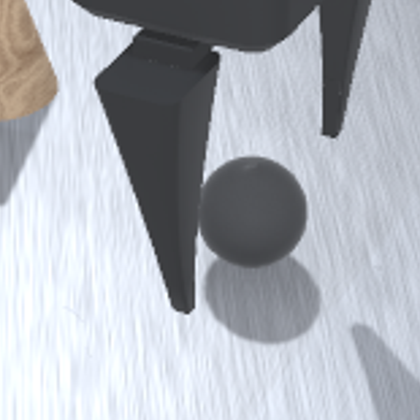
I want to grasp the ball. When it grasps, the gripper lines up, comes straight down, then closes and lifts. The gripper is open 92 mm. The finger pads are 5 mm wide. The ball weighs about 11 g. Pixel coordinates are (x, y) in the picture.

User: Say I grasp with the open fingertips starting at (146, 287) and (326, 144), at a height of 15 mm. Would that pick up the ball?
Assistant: Yes.
